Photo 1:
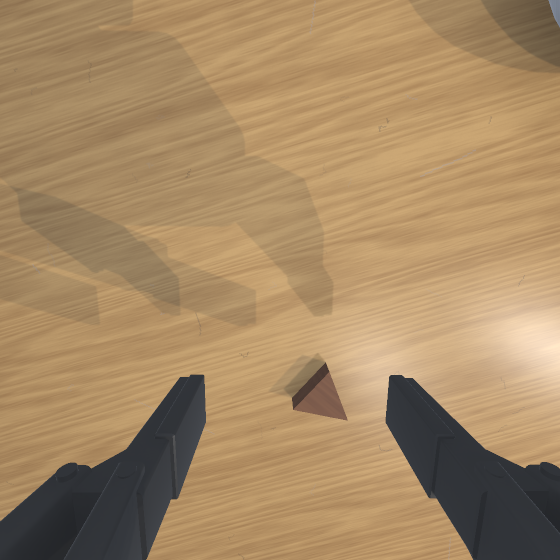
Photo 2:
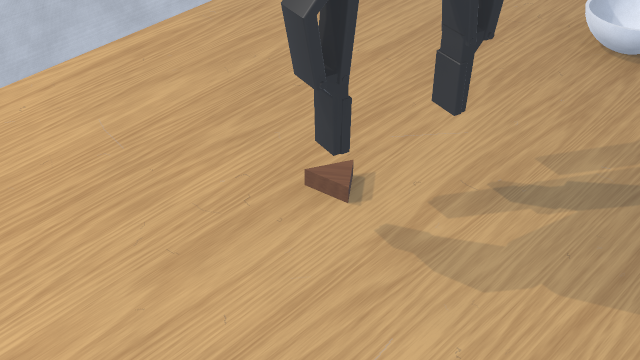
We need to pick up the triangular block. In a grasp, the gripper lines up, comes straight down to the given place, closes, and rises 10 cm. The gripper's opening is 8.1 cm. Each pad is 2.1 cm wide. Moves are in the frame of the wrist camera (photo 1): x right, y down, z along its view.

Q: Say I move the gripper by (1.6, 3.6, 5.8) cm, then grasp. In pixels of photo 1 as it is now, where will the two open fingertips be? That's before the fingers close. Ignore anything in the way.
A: (253, 416) and (378, 416)

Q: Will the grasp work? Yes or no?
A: Yes
